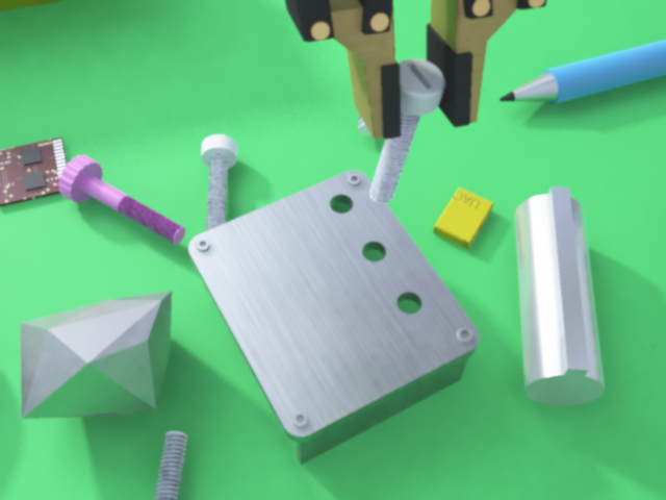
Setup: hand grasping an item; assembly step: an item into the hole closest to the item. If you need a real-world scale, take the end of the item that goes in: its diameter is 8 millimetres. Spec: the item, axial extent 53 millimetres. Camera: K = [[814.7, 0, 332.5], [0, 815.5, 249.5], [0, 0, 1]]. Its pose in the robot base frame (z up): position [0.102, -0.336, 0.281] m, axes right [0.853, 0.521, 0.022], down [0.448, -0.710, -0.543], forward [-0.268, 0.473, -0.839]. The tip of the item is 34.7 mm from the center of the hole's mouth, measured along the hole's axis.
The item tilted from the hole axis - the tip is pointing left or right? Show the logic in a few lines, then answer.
Tip at (381, 195)
50 mm back along its center line: (416, 84)
If it were straight, that would be at (393, 86)
The difference has a component of 22.6 px right
At about 3.6 px/mm, that's 22.6 / 3.6 = 6.3 mm
Its top leans asin(6.3 / 50) = 7° that way, so its tip points left
So: Left

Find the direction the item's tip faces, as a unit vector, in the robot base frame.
[-0.10, -0.09, -0.99]

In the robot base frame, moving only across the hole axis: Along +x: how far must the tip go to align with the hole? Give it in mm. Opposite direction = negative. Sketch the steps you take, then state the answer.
Move right ≈ -0.1 mm, along [0.91, 0.41, 0.00]
Move to the far side ≈ 0.3 mm, along [-0.41, 0.91, 0.00]
x: -0.1 × 0.91 + 0.3 × -0.41 = -0.2 mm
So: -0.2

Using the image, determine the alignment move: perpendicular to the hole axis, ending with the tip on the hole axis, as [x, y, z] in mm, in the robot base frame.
[-0.2, 0.2, 0.0]

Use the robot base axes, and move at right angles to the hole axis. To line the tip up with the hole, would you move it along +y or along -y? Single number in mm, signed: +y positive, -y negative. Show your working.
Move right ≈ -0.1 mm, along [0.91, 0.41, 0.00]
Move to the far side ≈ 0.3 mm, along [-0.41, 0.91, 0.00]
y: -0.1 × 0.41 + 0.3 × 0.91 = 0.2 mm
So: 0.2

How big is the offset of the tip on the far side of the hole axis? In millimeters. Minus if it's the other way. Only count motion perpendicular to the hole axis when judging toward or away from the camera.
-0.3

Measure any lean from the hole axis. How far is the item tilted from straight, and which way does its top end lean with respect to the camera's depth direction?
3 degrees, top end away from the camera
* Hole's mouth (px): (374, 251)
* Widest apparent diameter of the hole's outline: 24 px
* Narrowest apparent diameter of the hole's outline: 20 px
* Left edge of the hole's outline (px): (361, 250)
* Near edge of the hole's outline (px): (372, 261)
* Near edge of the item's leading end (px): (380, 204)
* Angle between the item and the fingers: 23°
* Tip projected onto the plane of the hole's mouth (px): (374, 252)
